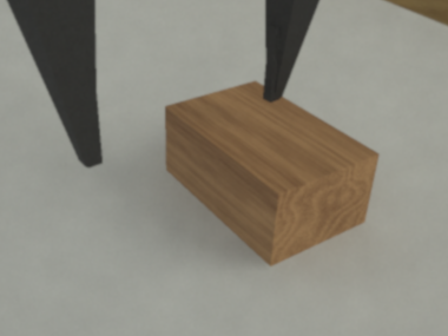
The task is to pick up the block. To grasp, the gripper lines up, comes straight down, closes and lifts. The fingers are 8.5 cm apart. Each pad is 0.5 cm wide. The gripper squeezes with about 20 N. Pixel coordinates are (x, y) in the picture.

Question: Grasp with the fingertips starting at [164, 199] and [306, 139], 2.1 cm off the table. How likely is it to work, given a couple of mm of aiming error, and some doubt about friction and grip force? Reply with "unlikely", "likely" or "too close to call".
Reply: too close to call
